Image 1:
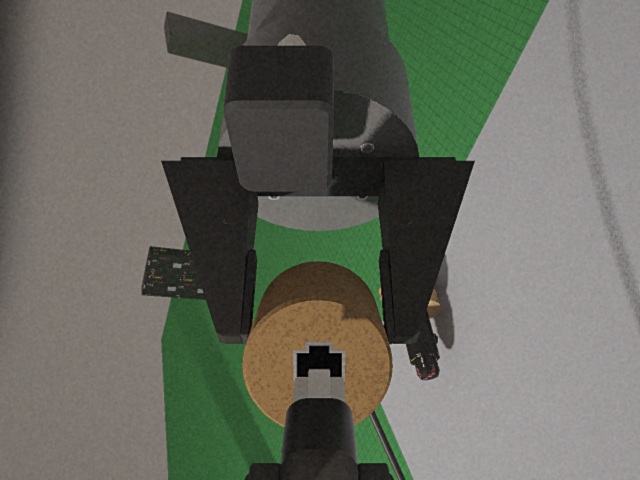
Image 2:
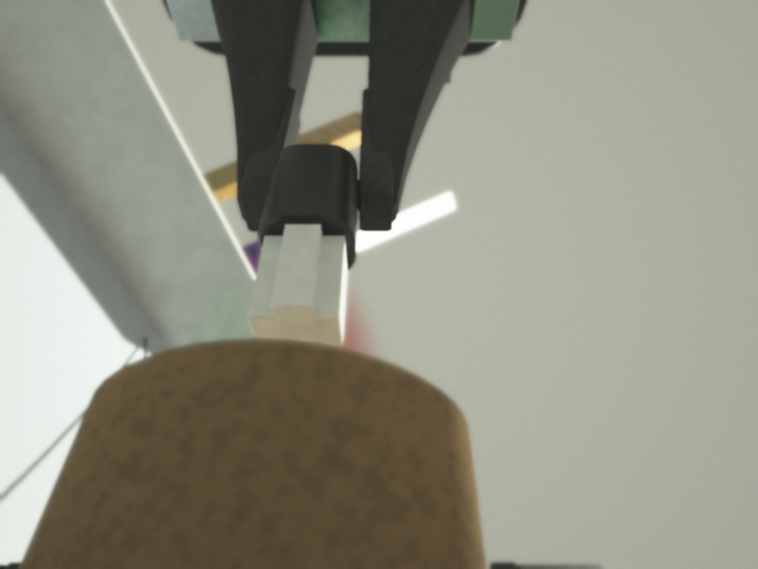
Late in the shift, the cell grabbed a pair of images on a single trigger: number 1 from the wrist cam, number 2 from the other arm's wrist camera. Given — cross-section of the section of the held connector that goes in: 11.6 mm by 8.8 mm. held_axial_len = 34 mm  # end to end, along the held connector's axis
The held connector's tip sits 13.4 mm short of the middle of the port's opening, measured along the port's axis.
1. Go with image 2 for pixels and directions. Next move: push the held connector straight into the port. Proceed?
Yes. It's lined up and straight, so push it straight in.
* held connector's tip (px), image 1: (319, 389)
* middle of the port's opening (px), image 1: (319, 365)
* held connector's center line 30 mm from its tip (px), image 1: (319, 467)
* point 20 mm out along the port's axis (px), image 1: (319, 403)
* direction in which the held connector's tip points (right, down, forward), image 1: [0.00, -0.23, 0.97]
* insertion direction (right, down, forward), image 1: [0.00, -0.23, 0.97]
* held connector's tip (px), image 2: (296, 333)
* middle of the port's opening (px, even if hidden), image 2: (283, 431)
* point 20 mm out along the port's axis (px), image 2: (301, 293)
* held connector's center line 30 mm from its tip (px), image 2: (316, 188)
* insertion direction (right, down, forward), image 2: [0.00, 0.76, -0.65]
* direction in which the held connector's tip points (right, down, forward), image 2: [0.00, 0.76, -0.65]
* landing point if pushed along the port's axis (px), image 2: (283, 431)
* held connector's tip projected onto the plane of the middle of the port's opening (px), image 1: (319, 365)
